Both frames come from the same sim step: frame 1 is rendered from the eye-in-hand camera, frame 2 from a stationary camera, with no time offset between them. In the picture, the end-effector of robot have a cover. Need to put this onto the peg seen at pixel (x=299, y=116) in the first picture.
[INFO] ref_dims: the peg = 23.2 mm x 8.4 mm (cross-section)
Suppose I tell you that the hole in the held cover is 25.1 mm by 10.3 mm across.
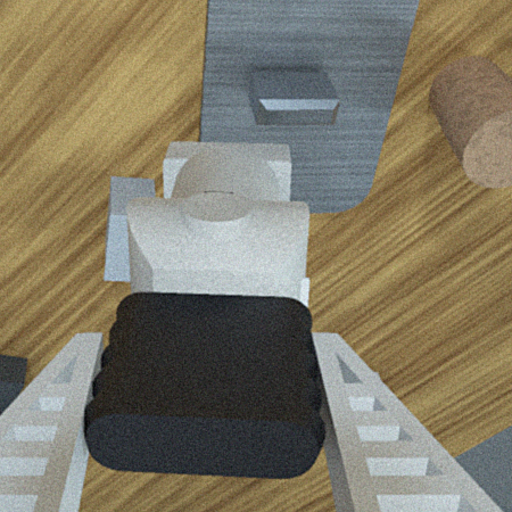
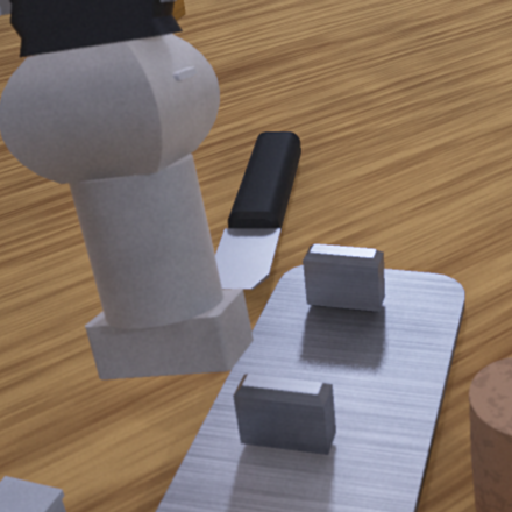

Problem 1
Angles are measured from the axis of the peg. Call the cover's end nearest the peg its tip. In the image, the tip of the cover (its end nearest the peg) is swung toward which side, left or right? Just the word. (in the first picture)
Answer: right
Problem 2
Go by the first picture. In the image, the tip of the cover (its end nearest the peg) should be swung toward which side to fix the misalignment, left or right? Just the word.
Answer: left
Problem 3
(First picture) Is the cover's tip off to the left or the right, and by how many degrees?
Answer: The right, 5.0°
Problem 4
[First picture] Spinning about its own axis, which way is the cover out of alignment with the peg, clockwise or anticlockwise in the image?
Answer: It's out anticlockwise.
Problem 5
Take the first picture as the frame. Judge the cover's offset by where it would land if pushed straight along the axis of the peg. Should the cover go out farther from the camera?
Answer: No
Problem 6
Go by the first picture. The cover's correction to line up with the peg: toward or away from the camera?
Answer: Toward
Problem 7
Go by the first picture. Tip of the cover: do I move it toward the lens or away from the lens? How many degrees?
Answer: Toward the lens, 16.4°
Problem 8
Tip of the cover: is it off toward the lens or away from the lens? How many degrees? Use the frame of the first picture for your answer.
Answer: Away from the lens, 16.4°
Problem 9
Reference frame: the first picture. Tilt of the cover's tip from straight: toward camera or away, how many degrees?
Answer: Away, 16.4°
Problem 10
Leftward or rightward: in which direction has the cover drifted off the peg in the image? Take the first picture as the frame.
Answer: Leftward
